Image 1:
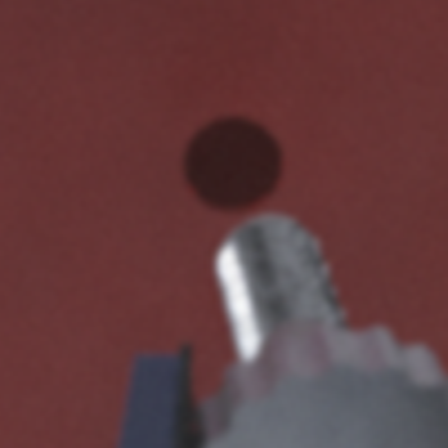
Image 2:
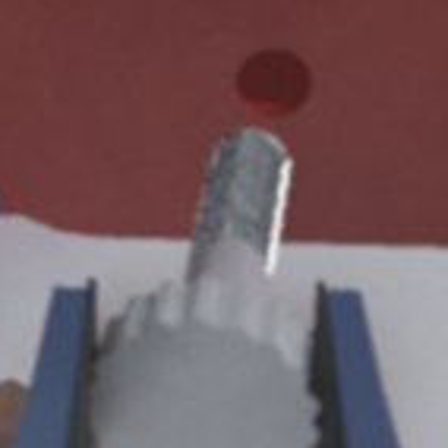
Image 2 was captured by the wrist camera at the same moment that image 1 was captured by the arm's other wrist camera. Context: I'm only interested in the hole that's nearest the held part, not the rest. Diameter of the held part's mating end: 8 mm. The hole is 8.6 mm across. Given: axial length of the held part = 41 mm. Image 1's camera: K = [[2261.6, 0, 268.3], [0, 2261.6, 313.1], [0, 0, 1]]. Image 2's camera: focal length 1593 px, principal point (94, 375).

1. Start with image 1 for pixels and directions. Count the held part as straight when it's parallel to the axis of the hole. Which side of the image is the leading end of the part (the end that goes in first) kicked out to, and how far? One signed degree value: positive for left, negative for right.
4°
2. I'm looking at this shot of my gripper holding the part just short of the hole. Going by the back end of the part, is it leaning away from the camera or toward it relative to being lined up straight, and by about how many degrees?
Away from the camera, 2°
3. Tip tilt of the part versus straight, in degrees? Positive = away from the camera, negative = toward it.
-2°
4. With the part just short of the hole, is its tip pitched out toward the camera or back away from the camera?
Out toward the camera
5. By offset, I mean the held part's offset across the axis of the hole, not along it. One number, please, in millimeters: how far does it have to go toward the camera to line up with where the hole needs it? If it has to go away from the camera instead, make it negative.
+2.0 mm
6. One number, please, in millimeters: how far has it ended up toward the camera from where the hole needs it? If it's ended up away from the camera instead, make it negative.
-2.0 mm
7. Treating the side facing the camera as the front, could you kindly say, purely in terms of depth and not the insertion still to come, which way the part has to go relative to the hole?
Toward the front
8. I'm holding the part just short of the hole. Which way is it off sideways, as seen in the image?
Right.
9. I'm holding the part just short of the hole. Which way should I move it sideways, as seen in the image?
Left.
